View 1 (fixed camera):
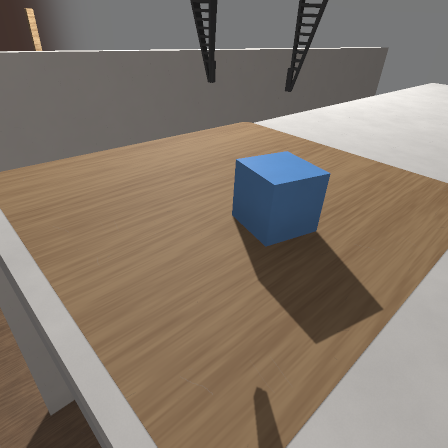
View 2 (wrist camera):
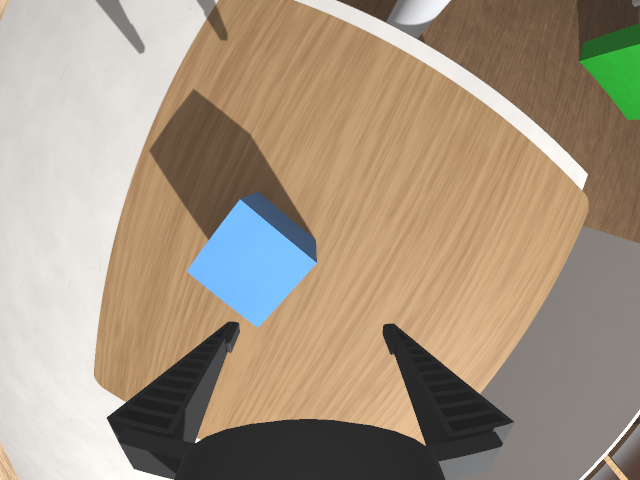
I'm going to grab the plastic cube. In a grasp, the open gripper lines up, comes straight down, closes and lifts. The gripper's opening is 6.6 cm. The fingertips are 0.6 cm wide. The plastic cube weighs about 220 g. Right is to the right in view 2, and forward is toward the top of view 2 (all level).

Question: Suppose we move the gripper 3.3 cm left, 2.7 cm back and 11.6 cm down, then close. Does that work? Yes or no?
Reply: No

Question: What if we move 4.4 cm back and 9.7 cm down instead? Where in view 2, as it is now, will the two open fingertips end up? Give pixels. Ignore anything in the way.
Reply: [271, 315] and [353, 316]

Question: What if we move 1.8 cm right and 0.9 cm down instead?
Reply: [279, 318] and [413, 318]
